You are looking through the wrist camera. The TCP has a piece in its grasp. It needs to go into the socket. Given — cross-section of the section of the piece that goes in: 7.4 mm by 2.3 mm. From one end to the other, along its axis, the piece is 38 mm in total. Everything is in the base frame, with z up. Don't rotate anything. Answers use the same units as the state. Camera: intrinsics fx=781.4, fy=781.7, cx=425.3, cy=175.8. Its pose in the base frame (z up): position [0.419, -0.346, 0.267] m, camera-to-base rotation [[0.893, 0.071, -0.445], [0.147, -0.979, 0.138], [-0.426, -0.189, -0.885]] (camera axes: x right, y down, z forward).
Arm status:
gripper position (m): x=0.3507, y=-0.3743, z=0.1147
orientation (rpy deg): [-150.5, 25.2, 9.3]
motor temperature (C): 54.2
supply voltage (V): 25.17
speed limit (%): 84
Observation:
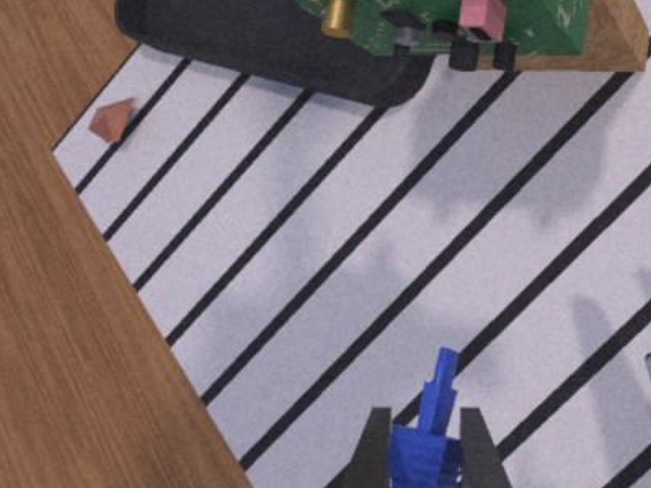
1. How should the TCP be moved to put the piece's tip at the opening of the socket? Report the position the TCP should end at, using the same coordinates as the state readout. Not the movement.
x=0.3467, y=-0.3054, z=0.1131
